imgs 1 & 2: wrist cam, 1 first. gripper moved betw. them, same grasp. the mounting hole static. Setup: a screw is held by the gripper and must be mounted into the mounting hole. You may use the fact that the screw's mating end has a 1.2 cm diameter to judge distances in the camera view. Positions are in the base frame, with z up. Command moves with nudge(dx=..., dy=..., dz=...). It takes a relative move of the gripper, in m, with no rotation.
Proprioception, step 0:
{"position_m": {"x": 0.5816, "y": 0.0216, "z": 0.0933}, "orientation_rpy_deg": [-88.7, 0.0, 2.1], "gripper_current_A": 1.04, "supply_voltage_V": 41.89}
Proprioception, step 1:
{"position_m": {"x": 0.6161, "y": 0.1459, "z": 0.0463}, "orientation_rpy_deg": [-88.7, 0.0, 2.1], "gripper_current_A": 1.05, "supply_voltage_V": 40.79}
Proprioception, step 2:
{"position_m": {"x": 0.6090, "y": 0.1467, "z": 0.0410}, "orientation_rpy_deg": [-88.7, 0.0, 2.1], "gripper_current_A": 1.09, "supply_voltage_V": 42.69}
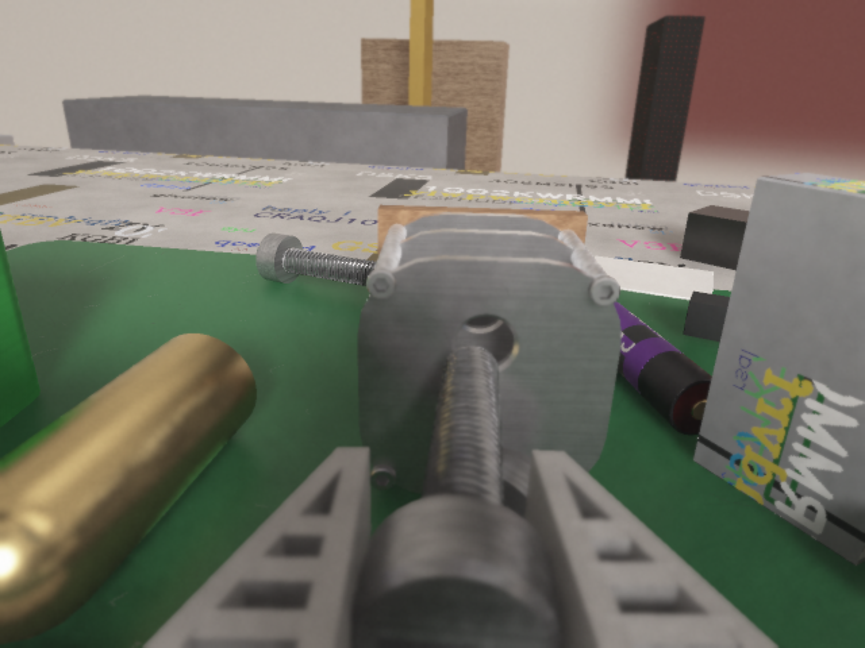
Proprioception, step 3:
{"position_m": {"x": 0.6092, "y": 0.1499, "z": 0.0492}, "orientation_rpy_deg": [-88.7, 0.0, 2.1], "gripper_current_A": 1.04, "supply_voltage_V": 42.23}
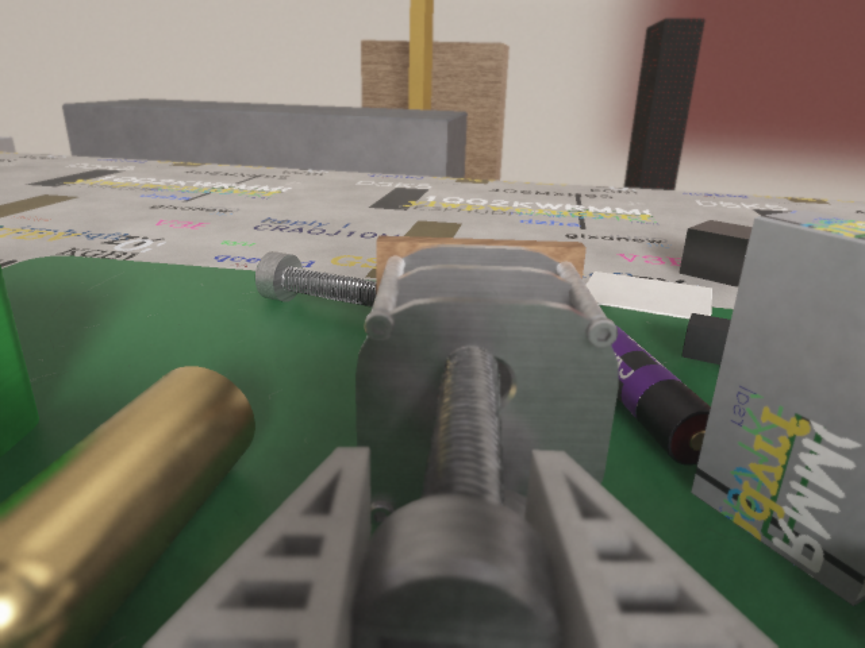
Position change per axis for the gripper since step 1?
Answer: {"x": -0.0069, "y": 0.0040, "z": 0.0029}

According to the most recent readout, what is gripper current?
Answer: 1.04 A

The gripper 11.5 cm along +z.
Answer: nudge(dx=0.0000, dy=0.0000, dz=0.1150)
